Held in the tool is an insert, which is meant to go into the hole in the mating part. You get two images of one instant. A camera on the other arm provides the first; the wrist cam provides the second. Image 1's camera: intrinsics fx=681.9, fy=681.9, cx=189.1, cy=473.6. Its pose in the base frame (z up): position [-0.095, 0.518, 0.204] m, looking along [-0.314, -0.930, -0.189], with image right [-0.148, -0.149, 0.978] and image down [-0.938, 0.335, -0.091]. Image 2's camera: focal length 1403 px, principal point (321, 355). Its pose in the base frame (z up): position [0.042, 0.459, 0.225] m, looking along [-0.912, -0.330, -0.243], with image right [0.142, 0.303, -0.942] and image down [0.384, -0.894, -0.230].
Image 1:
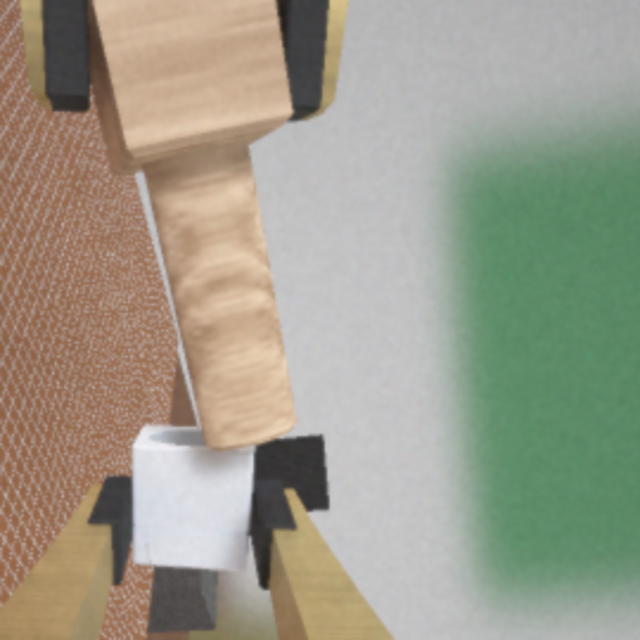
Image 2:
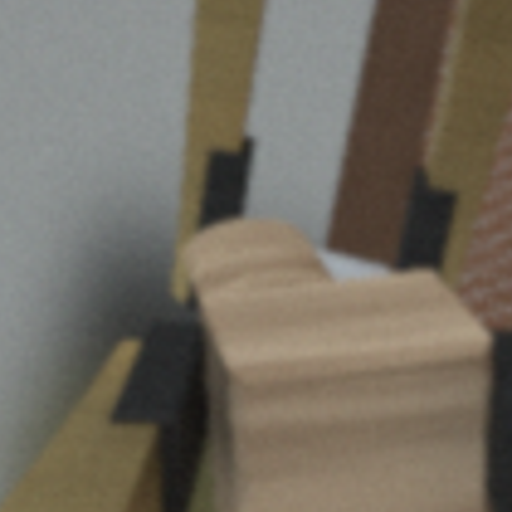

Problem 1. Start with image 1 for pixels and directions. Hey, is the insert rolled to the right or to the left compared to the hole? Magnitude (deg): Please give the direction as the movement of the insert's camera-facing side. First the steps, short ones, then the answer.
Across its tip, its midline runs from (213, 450) to (290, 429)
Matched to the hole, that would run from (212, 446) to (292, 432)
So it's rolled about 18° to the right
So: right, 18 deg
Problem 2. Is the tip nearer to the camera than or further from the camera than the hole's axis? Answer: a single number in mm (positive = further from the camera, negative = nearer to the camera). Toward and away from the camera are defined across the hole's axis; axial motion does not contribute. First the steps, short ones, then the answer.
Image 1: tip at (252, 439), hole at (195, 437)
Image 2: tip at (245, 249), hole at (302, 348)
Let g be the gap along the axis, d the offset away from image 1's camera, and s the offset to the right in image 1
s ≈ 10.0 mm
In image 1 it looks -0.1 mm out along the axis: 0.96 g + 0.29 d - 0.01 s = -0.1
In image 2 it looks -11.8 mm out along the axis: 0.34 g + 0.94 d - 0.11 s = -11.8
Solving: g = 3.9 mm, d = -12.8 mm
So: -12.8
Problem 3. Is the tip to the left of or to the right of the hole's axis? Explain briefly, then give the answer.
Tip at (252, 439), hole at (195, 437)
Gap along the axis ≈ 3.9 mm
Pushed straight in, it lands at (251, 461)
Its miss has a component of 56.2 px to the right
Scale that way ≈ 5.64 px/mm
Offset = 56.2 / 5.64 = 10.0 mm
So: right
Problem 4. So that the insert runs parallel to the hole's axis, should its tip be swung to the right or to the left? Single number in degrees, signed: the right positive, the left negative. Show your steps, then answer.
Tip at (252, 439)
50 mm back along its center line: (186, 111)
If it were straight, that would be at (271, 101)
The difference has a component of 83.9 px to the left
At about 7.05 px/mm, that's 83.9 / 7.05 = 11.9 mm
Its rear end leans asin(11.9 / 50) = 14° that way, so its tip points to the right
So: -14
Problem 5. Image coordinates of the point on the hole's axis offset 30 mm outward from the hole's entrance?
(199, 270)
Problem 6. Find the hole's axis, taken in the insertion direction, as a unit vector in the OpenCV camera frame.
[-0.02, 0.94, 0.34]
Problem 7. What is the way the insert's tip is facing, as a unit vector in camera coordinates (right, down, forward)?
[0.22, 0.92, 0.33]
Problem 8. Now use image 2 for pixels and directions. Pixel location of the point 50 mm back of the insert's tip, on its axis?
(331, 409)
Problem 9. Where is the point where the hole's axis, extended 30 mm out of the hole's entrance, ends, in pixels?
(292, 436)
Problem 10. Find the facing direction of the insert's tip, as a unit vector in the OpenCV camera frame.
[-0.21, -0.37, 0.90]
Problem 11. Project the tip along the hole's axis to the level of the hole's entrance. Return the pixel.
(247, 240)
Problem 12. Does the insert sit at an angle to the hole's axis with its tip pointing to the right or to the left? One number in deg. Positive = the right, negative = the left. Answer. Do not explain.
-14
